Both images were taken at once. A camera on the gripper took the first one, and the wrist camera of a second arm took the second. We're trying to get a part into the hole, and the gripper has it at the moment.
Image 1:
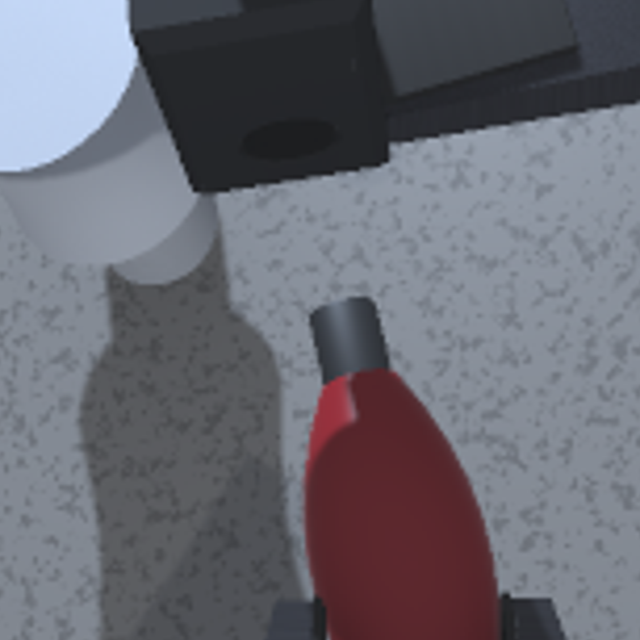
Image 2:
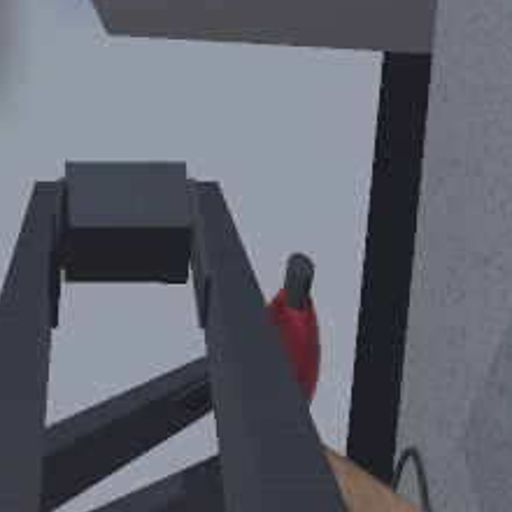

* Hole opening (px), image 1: x=289, y=142
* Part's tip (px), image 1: x=341, y=309
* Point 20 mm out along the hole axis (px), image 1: x=311, y=348
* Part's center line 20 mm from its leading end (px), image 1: x=380, y=475
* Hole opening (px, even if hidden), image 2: x=145, y=256
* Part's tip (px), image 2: x=301, y=264
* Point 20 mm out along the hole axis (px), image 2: x=142, y=321
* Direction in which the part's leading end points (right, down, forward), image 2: [-0.01, -0.80, -0.60]
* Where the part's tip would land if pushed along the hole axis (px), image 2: x=302, y=260
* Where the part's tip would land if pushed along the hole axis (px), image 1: x=341, y=301

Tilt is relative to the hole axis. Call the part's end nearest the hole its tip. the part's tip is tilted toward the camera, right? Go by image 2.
no

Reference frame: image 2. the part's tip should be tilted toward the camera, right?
yes

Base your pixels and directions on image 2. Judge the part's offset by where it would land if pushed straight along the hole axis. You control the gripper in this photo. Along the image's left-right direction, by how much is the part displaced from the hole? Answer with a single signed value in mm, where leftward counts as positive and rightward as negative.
-30.7 mm

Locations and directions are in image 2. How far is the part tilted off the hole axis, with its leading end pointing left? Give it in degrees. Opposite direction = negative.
+1

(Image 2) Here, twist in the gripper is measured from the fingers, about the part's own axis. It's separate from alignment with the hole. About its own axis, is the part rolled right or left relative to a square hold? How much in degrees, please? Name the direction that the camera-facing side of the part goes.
1° left

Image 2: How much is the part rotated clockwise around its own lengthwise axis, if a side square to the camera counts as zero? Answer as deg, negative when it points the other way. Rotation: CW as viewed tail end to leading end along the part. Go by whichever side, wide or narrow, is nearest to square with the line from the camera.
+21
